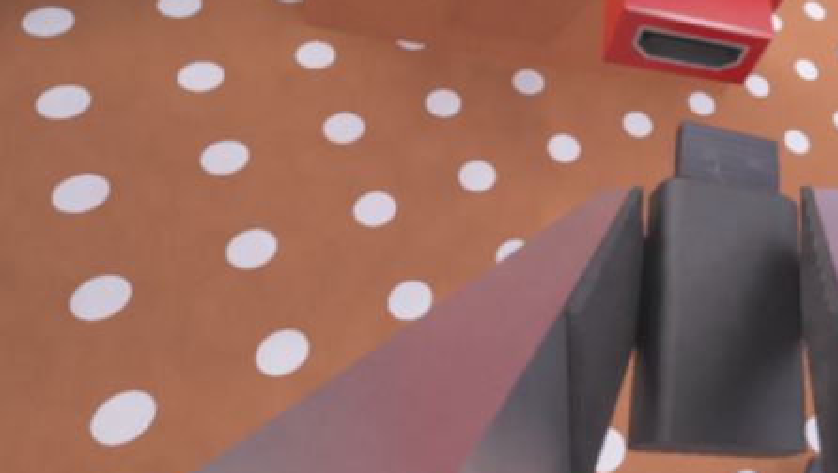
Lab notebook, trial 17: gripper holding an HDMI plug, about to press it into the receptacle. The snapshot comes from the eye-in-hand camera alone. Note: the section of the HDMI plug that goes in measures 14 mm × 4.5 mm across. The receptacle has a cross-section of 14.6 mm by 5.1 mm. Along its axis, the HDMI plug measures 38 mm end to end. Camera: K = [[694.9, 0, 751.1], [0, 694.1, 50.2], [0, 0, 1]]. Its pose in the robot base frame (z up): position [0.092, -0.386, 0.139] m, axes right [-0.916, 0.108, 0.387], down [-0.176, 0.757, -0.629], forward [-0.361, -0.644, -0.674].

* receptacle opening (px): [689, 50]
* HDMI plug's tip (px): [725, 137]
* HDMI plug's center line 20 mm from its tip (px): [722, 283]
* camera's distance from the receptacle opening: 9.6 cm
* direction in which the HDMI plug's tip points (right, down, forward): [0.00, -0.81, 0.59]
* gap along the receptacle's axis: 9.7 mm
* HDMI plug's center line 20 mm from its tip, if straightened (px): [739, 278]
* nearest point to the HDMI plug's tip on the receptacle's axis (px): [693, 107]
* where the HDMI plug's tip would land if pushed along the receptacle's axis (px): [720, 81]
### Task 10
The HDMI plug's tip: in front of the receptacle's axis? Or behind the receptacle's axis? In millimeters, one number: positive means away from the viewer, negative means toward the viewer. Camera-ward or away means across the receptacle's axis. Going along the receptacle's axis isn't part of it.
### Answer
7.6
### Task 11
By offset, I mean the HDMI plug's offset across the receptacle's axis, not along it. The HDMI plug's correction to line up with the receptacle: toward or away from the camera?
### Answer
Toward
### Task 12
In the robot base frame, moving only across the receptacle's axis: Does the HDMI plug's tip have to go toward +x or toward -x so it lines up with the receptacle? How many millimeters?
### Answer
6.6 mm +x
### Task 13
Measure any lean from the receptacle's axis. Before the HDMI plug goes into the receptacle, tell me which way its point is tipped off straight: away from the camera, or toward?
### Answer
Toward
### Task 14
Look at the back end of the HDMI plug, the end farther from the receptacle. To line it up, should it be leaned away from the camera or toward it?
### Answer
Toward it
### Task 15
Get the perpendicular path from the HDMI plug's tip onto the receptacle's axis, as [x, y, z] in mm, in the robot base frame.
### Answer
[6.6, 0.0, 5.4]
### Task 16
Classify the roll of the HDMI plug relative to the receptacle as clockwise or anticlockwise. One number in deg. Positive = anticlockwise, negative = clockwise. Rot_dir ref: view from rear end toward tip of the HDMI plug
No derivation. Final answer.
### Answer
-2
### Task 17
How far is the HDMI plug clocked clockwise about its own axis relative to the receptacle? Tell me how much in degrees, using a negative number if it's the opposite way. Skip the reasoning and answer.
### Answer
2
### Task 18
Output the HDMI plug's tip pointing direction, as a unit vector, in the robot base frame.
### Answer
[-0.07, -0.99, 0.11]
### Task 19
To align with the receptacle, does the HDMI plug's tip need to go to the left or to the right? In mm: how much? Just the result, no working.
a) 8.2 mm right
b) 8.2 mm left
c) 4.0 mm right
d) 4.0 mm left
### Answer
d
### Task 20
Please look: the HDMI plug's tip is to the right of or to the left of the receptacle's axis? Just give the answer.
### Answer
right
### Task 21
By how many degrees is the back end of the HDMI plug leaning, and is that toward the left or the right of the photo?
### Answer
6°, toward the left.
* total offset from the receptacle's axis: 8.6 mm
